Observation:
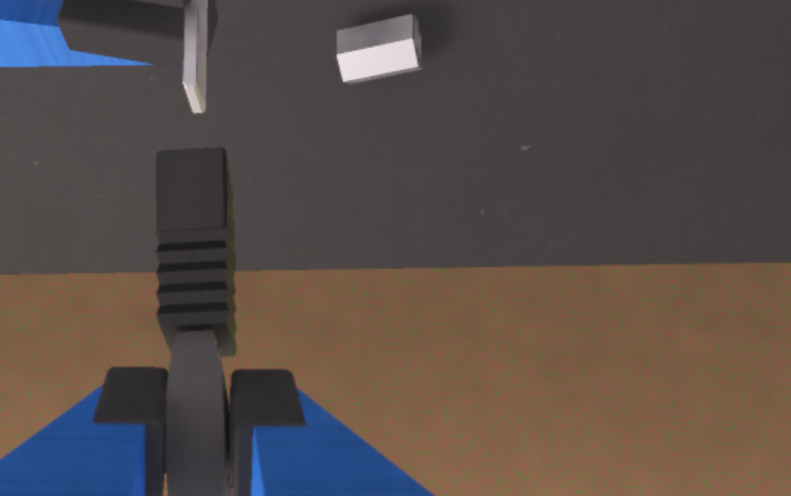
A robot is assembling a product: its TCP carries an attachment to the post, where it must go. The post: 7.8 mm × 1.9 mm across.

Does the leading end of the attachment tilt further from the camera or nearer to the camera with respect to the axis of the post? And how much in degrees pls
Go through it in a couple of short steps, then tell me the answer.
Leading end at (196, 175)
30 mm back along its center line: (199, 382)
If it were straight, that would be at (192, 383)
The difference has a component of 0.5 px nearer to the camera
At about 2.18 px/mm, that's 0.5 / 2.18 = 0.2 mm
Its rear end leans asin(0.2 / 30) = 0° that way
=> 0 degrees

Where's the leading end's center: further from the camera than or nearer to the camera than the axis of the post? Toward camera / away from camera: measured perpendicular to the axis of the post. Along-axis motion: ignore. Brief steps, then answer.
Leading end at (196, 175), post at (194, 100)
Gap along the axis ≈ 12.5 mm
Pushed straight on, it lands at (197, 95)
Its miss has a component of 5.3 px nearer to the camera
Scale that way ≈ 3.84 px/mm
Offset = 5.3 / 3.84 = 1.4 mm
=> nearer

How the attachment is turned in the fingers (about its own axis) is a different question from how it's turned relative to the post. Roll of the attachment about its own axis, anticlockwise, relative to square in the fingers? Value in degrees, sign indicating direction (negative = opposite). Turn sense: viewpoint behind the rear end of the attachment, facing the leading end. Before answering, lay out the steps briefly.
Across its leading end, its midline runs from (163, 177) to (229, 173)
Square in the fingers, that would run from (162, 175) to (229, 175)
So it's rolled about 6° anticlockwise
=> 6

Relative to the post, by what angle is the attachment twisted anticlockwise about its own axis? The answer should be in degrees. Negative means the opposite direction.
-4

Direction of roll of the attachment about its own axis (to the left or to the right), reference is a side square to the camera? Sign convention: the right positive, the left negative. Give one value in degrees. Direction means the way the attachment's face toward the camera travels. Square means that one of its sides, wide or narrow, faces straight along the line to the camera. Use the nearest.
-6

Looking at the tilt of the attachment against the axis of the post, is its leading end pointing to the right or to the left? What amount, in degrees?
left, 2 degrees
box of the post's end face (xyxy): [184, 85, 204, 114]
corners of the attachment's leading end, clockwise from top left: (155, 150), (225, 145), (233, 198), (170, 202)
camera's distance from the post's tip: 15.8 cm
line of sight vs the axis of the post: 59 degrees
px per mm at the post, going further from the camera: 3.8
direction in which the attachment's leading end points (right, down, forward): [-0.01, -0.96, 0.27]
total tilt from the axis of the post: 2 degrees
